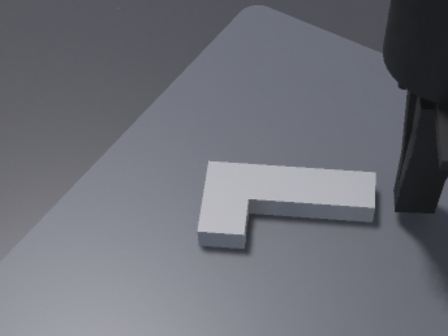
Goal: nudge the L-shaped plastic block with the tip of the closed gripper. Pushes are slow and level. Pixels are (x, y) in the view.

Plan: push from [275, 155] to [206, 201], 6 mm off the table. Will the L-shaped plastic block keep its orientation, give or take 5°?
No.
